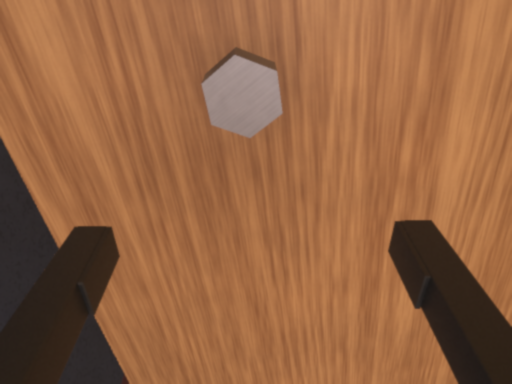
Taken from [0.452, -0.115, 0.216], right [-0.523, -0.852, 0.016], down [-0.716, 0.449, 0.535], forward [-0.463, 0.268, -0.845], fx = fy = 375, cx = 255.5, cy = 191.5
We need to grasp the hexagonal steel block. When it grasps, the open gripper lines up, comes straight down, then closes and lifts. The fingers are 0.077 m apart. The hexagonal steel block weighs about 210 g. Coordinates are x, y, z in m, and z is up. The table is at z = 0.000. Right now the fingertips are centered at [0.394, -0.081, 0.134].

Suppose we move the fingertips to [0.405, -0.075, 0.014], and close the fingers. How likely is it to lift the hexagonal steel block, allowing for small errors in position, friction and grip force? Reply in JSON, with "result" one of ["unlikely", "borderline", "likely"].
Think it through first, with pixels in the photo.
Open fingertips: [160, 89] and [302, 87]
Their height above the table: 0.014 m
Way in: clear.
The fingers overlap it by 0.005 m from their tips.
Width at the pads: 0.041 m
Once gripped, the pads press on it head-on.
Weight: about 210 g
Center of mass: [243, 93], 0.005 m horizontally from the middle of where it's gripped
The pads can hold that.
Answer: {"result": "likely"}

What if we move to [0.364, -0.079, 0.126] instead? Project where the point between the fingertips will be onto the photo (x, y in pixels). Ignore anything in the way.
[295, 283]

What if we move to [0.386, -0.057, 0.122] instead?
[206, 258]

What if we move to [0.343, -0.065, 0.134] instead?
[292, 351]

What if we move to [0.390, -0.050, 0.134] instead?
[176, 287]

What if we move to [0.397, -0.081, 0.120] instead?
[247, 202]

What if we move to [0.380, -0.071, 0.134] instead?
[252, 281]

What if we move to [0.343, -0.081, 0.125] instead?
[326, 314]
